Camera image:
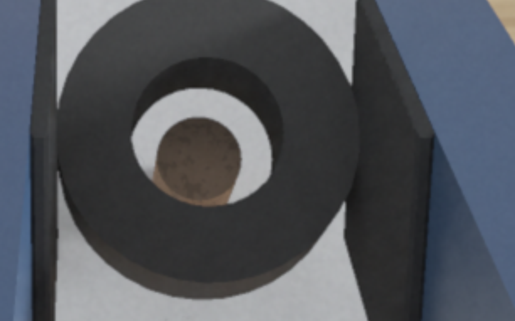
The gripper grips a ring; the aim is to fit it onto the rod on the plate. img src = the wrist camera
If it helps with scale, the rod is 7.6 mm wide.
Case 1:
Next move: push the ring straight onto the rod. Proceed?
Yes. It's lined up and straight, so push it straight on.
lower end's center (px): (200, 157)
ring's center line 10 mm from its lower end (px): (207, 132)
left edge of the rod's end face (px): (156, 158)
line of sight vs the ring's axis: 12 degrees
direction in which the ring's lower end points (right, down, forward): [0.00, 0.30, 0.96]

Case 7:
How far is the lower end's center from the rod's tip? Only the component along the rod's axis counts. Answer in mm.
Hard to tell when looking along the axis: about 0 to 8 mm. A side view would help.
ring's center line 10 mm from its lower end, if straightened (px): (207, 132)
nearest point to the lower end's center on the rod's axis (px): (200, 155)
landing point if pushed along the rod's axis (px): (199, 161)
